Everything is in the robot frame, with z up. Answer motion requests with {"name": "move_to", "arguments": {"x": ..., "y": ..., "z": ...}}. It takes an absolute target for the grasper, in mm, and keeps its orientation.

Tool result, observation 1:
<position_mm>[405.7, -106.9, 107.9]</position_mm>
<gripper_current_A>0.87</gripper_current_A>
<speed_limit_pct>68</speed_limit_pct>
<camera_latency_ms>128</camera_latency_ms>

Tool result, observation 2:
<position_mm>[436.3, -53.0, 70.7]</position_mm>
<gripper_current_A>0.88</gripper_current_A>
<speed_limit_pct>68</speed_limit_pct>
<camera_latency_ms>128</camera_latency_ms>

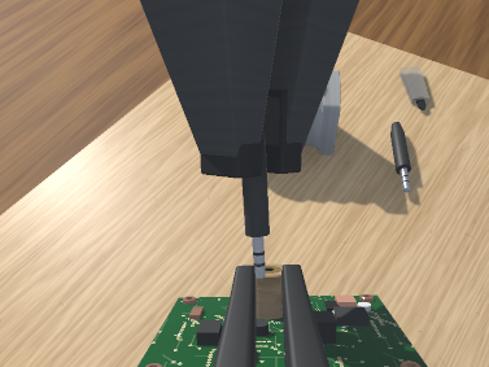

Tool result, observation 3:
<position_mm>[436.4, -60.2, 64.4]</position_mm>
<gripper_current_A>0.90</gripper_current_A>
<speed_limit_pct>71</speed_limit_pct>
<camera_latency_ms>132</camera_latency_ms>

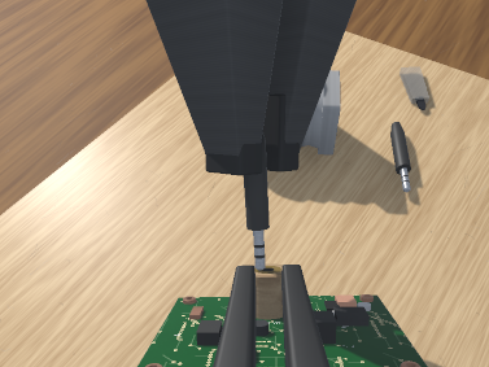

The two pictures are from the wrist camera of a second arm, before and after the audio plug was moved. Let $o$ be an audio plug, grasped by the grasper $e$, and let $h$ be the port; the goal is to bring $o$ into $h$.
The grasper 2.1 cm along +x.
{"name": "move_to", "arguments": {"x": 457.4, "y": -60.2, "z": 64.4}}
